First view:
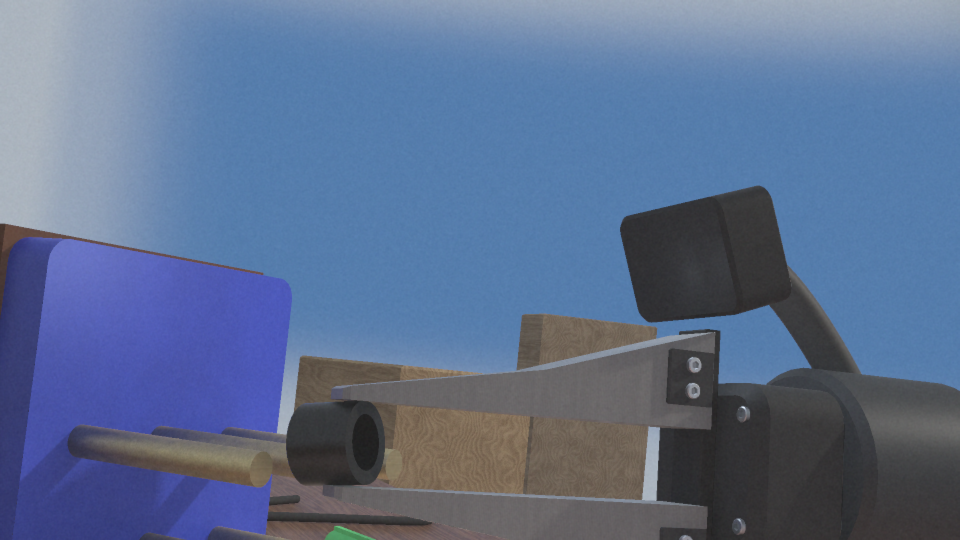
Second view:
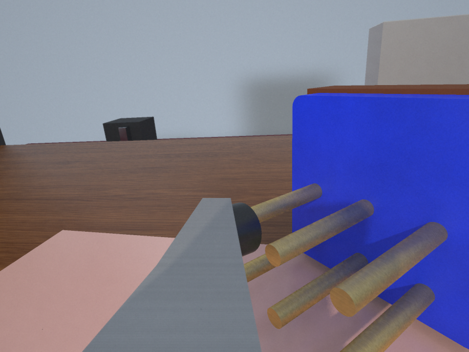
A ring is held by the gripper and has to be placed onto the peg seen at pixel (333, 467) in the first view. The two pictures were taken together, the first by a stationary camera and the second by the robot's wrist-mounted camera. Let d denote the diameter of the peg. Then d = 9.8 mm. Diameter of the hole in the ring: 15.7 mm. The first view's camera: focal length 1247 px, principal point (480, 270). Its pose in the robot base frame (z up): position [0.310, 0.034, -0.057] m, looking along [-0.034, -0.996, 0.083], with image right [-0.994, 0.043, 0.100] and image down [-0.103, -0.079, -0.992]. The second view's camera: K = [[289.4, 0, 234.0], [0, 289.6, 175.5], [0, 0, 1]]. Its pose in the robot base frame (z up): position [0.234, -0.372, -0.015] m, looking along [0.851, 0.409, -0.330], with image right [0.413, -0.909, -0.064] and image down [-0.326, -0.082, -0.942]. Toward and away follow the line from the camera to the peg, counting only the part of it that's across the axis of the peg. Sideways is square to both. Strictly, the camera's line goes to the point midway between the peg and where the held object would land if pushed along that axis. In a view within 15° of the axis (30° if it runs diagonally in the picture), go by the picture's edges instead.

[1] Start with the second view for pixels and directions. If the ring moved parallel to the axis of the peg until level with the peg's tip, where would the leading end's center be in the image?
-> (247, 226)
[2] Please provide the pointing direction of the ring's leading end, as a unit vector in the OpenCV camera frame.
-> [0.76, -0.12, 0.63]
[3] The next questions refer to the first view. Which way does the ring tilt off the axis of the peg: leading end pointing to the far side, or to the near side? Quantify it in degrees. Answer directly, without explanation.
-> Near side, 4°
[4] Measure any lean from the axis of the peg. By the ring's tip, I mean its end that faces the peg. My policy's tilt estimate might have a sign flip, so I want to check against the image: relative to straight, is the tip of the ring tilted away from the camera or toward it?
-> The tip is tilted toward the camera.
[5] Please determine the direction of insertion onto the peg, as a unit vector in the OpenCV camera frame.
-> [-0.88, -0.05, 0.48]
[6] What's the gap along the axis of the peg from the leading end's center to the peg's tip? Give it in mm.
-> 2 mm
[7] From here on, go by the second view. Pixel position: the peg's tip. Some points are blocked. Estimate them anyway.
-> (272, 255)
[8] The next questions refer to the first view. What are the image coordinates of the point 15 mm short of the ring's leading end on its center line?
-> (353, 442)
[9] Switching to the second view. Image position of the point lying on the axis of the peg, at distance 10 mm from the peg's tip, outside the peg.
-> (254, 265)
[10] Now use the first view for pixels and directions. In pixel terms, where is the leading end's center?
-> (307, 444)
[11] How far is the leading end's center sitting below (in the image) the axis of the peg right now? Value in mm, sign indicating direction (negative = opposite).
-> -5
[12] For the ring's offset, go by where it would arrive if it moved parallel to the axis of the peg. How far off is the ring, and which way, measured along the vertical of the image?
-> 5 mm toward the top
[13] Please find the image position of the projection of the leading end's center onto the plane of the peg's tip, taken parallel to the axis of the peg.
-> (301, 443)
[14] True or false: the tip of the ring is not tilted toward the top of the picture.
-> True
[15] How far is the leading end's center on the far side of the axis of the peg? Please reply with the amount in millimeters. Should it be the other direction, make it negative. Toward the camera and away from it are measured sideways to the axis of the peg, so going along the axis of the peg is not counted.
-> -18
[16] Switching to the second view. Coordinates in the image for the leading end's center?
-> (243, 227)
